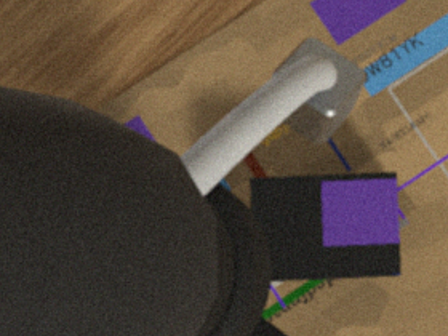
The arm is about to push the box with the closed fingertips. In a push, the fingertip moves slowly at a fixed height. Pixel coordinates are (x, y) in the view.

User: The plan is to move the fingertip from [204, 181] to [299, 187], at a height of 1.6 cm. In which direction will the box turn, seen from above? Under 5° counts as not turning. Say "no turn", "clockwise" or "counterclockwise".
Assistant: clockwise
